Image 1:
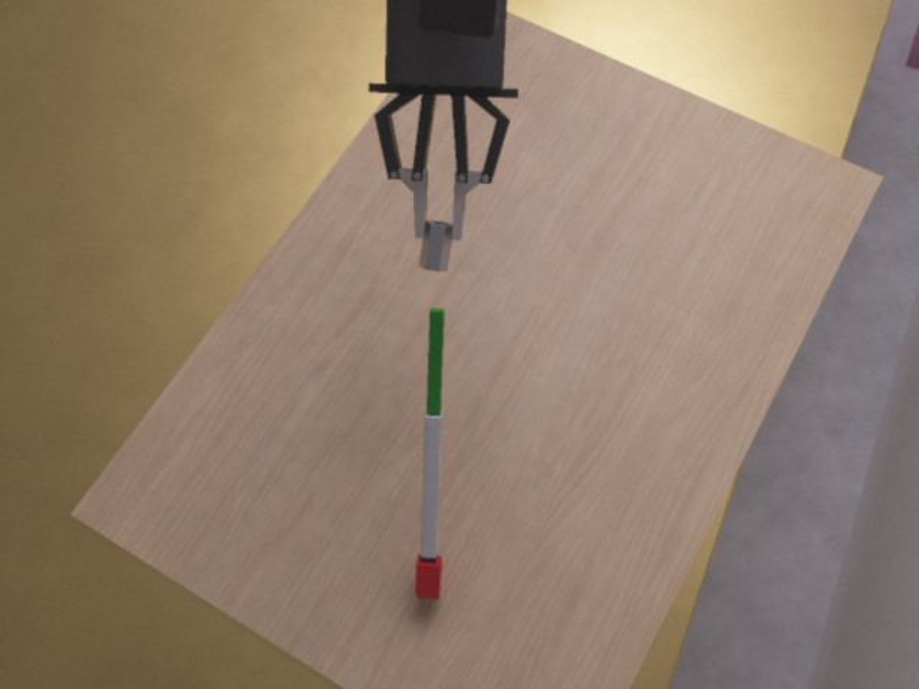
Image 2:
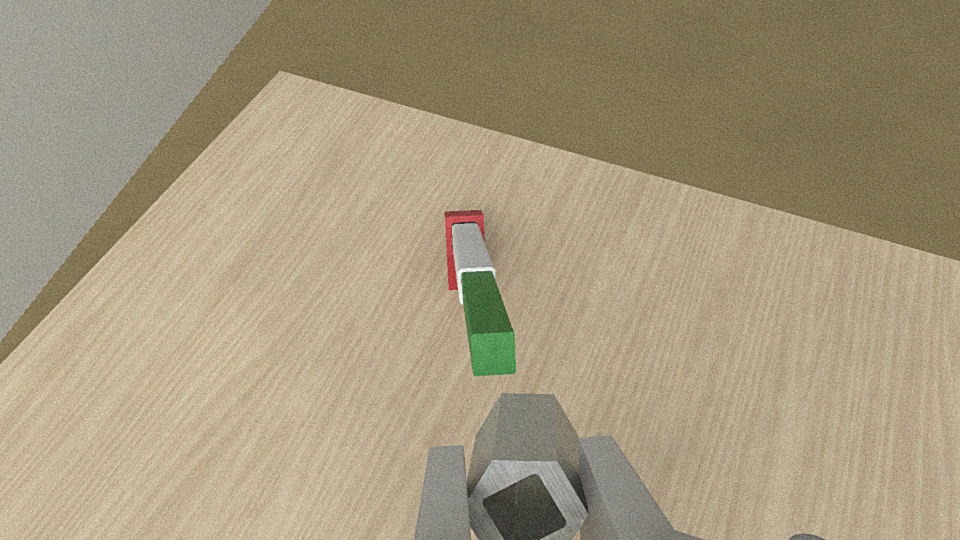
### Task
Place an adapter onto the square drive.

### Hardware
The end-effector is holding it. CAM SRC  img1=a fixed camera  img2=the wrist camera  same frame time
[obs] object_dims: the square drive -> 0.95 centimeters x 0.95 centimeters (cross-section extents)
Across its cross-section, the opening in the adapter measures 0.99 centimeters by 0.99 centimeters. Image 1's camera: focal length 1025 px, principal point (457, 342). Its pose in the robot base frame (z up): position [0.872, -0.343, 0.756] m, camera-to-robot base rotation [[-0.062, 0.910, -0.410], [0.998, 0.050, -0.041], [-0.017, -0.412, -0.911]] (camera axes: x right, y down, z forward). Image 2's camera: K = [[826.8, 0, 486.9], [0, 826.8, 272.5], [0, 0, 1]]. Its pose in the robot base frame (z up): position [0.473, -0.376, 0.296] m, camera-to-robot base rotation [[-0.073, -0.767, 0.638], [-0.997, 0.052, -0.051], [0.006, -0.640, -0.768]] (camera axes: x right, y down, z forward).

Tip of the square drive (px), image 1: (437, 309)
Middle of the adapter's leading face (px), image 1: (432, 268)
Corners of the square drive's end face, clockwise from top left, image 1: (430, 307), (444, 308), (443, 311), (429, 311)
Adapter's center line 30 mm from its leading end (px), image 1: (439, 224)
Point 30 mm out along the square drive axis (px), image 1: (438, 265)
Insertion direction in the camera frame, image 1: [-0.04, 0.96, 0.26]
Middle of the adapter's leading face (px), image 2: (527, 435)
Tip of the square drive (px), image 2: (493, 354)
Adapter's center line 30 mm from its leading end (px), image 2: (524, 511)
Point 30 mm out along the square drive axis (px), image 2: (504, 401)
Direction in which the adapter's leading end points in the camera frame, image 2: [0.06, -0.19, 0.98]
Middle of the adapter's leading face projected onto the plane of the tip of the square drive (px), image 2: (514, 390)
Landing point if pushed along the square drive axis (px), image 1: (431, 306)
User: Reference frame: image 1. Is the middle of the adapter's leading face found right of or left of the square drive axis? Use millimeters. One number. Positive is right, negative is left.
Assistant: -3.7
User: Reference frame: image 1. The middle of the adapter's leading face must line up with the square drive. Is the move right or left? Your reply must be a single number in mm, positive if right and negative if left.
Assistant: 3.7
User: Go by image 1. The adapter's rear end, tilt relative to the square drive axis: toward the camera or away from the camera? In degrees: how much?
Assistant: Toward, 1°
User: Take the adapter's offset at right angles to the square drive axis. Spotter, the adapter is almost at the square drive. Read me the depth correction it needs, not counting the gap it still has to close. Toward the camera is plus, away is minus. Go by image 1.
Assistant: +8.8 mm
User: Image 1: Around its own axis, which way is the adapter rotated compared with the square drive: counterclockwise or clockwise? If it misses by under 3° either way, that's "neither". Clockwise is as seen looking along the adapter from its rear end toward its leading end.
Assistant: Counterclockwise
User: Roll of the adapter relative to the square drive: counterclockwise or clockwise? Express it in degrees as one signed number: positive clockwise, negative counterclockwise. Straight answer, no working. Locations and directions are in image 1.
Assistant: -28
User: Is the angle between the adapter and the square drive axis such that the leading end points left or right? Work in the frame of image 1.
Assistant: Left
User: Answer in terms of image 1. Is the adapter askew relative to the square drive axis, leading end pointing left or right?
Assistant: Left
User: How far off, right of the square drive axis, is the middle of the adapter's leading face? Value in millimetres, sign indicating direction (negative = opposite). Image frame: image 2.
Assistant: 2.4
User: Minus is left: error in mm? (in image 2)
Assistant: 2.4 mm
